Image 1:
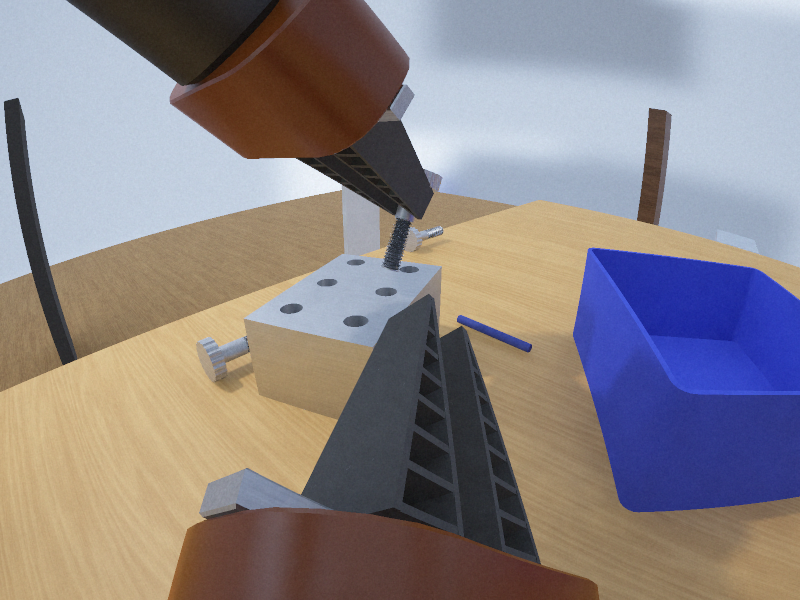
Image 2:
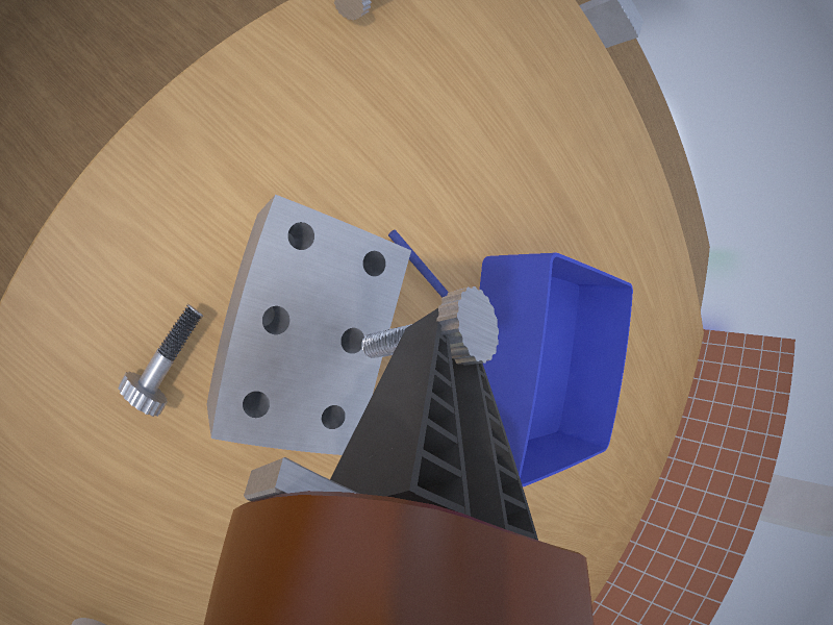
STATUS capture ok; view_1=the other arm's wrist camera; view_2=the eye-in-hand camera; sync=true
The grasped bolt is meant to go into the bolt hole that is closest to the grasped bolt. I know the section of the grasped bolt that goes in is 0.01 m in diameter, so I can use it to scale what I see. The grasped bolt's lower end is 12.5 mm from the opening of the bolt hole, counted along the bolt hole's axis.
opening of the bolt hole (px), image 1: (386, 291)
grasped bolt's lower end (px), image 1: (389, 269)
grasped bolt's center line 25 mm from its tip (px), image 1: (404, 220)
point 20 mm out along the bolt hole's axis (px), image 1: (385, 254)
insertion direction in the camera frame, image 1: [0.00, 0.91, 0.42]
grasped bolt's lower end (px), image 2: (370, 346)
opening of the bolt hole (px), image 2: (353, 340)
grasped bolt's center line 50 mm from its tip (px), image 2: (478, 324)
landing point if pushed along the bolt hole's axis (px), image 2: (357, 341)
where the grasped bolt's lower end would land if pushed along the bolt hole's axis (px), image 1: (390, 292)
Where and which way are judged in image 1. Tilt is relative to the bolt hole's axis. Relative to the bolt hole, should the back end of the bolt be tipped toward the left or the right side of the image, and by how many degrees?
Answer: Toward the left side, 17 degrees
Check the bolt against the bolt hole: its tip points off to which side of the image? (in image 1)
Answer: Left
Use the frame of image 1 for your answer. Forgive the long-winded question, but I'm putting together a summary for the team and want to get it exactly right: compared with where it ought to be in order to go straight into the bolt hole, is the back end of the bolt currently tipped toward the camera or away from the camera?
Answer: Away
